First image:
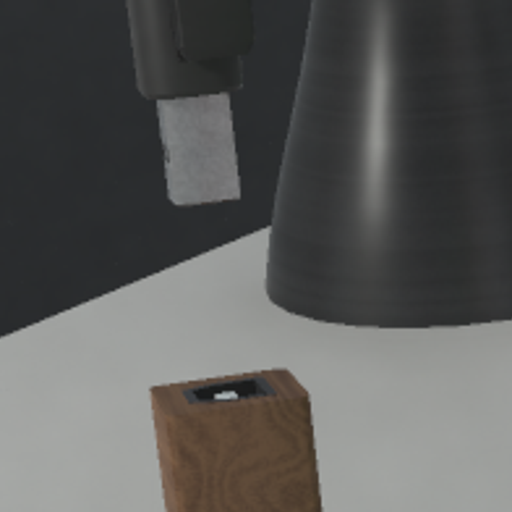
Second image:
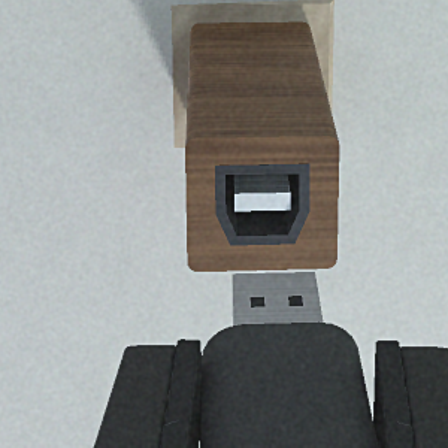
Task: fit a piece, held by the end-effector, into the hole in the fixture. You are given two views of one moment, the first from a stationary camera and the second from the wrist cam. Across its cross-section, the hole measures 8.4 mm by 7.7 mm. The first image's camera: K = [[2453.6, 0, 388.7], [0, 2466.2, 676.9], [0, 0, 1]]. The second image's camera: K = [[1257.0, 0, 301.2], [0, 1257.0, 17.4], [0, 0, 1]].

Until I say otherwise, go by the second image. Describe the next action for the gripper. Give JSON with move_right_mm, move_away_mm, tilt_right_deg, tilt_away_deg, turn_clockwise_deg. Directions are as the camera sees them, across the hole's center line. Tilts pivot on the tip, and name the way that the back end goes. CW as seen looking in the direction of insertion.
{"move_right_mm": -0.2, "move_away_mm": -0.1, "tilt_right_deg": 0, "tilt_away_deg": 0, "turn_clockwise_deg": 0}
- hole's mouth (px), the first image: (227, 391)
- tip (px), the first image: (204, 199)
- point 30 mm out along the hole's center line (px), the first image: (195, 128)
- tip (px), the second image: (273, 304)
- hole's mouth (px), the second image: (262, 205)
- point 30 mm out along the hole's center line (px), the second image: (275, 348)
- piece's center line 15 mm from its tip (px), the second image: (281, 394)
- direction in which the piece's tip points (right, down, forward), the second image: [-0.07, -0.30, 0.95]
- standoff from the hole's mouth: 2.2 cm
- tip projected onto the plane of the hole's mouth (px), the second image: (264, 205)
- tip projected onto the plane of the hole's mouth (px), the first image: (227, 391)
